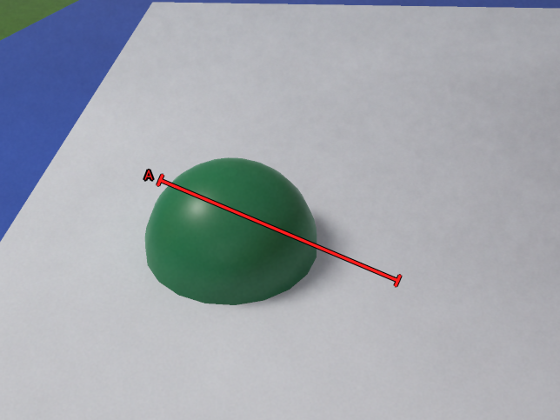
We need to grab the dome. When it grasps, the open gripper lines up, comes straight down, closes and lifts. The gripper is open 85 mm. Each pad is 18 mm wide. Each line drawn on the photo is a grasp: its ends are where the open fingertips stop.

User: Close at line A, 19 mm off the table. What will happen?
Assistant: It slips out of the fingers as they lift.
